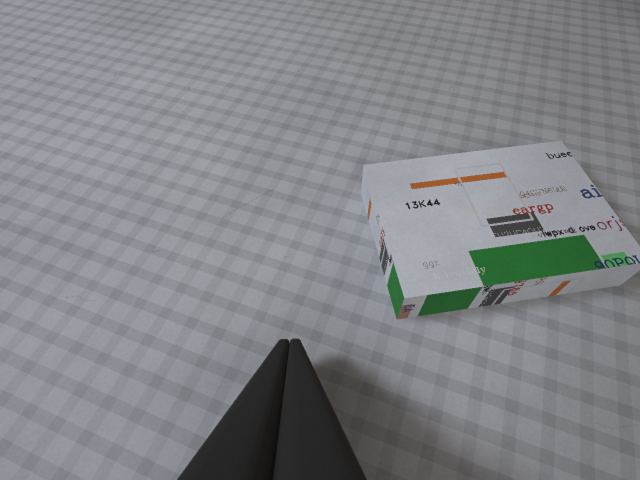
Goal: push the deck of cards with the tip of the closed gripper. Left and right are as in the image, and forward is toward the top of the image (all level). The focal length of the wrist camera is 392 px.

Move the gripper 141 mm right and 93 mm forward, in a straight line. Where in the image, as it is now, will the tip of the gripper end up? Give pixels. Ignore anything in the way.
(619, 141)

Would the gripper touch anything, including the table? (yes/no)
yes

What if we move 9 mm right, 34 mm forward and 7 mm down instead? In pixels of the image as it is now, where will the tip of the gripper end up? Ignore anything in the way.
(320, 267)
